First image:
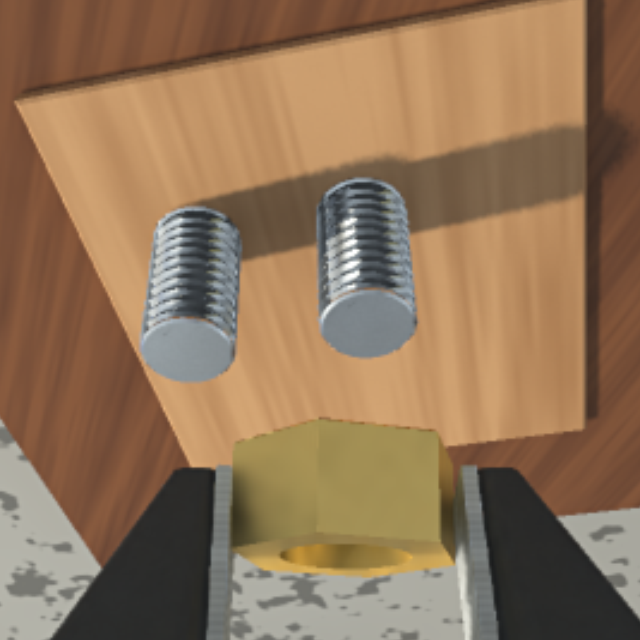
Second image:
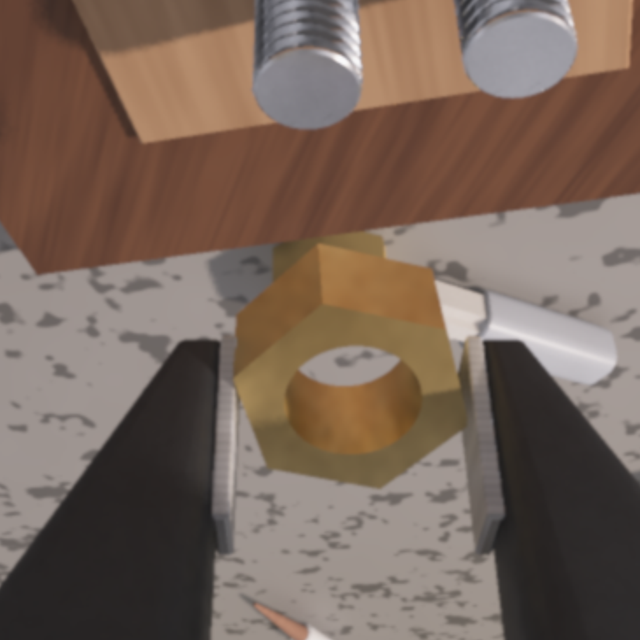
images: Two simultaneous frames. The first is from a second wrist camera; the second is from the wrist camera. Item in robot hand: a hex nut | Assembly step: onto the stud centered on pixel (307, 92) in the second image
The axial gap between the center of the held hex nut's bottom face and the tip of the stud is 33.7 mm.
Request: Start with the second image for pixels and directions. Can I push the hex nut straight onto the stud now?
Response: No. Swing the hex nut's rear end 21° away from the viewer, pivoting on its leading end. Shift the hex nut 4.5 mm to the left and 11.5 mm toward the viewer. Then guide it straight on.
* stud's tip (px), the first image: (368, 327)
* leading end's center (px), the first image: (346, 452)
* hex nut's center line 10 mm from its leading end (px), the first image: (345, 528)
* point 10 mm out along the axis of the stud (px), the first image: (370, 374)
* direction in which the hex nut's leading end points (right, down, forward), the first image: [0.02, -0.95, 0.33]
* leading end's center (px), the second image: (346, 336)
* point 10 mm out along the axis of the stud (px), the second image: (308, 144)
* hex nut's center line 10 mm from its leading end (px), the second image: (351, 383)
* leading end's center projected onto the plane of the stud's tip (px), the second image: (339, 148)
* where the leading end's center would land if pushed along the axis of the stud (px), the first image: (339, 273)
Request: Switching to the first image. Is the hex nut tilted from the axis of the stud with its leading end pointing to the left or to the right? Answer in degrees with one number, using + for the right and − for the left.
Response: 3
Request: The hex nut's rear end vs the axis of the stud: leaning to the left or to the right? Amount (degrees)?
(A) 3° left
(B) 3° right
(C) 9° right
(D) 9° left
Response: A
